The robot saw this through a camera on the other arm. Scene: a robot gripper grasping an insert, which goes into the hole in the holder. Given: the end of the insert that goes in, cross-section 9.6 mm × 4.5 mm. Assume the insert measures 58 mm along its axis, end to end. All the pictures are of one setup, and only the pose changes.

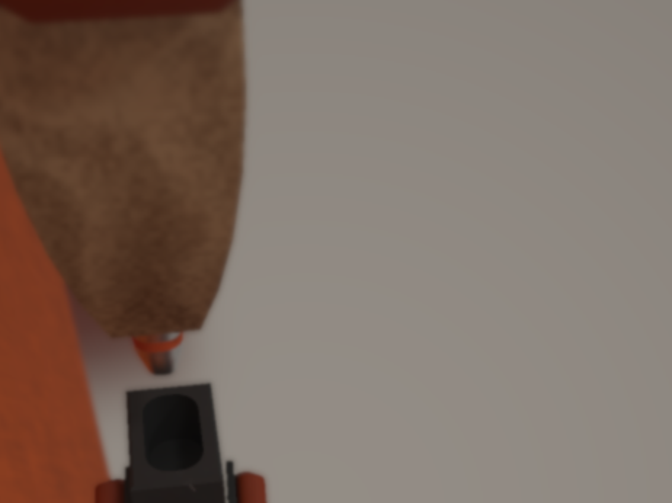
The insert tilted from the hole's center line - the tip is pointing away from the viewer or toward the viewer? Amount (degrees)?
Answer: 0°

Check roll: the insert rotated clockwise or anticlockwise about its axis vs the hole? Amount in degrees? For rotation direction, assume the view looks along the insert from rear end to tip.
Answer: 0°

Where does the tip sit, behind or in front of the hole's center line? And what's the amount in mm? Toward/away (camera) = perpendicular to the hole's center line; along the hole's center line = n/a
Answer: 0 mm
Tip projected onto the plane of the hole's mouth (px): (172, 431)

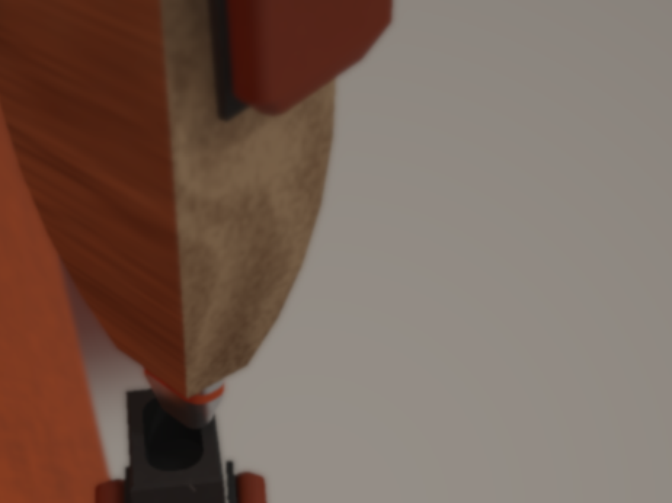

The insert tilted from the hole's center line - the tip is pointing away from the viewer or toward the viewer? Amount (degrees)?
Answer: Toward, 6°

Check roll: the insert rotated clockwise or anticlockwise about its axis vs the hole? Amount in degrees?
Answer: Anticlockwise, 36°

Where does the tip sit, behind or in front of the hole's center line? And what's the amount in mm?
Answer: Behind, 2 mm
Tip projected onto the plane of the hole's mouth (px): (186, 419)

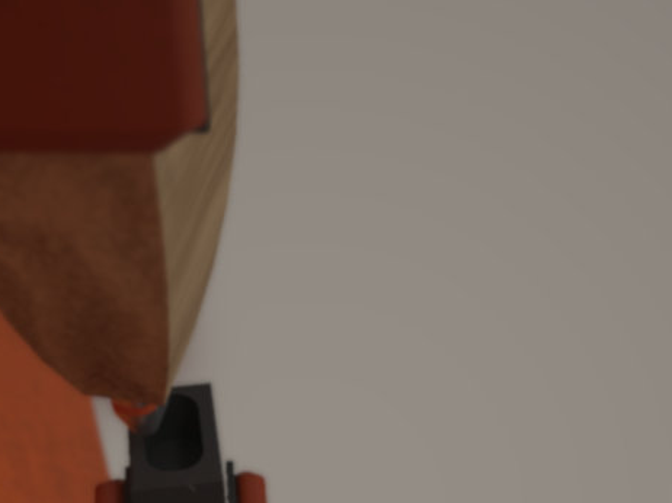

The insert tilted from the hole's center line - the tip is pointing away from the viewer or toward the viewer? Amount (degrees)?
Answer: 0°

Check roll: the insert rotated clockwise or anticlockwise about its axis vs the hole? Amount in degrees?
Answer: Clockwise, 19°

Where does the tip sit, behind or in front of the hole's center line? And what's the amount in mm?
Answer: 0 mm
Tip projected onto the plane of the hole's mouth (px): (153, 434)
